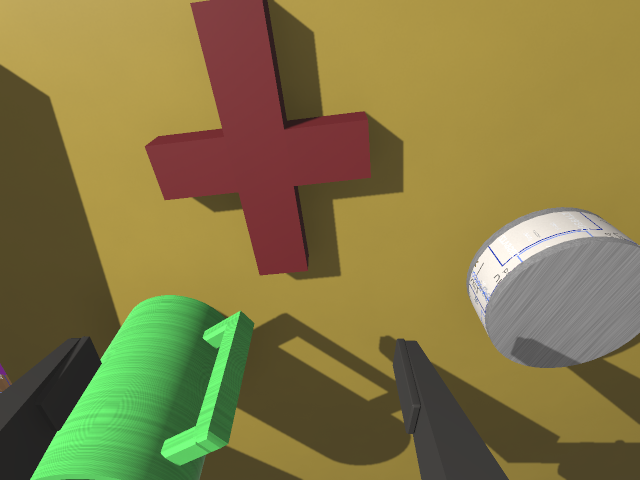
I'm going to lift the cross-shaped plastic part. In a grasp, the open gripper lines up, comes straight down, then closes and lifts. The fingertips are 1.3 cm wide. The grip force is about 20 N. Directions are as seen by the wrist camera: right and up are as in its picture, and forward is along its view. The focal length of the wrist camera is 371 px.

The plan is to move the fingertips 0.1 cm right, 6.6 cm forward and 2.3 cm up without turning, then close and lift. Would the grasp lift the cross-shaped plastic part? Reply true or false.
false

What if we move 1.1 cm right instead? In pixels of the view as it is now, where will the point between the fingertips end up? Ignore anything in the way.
[279, 350]
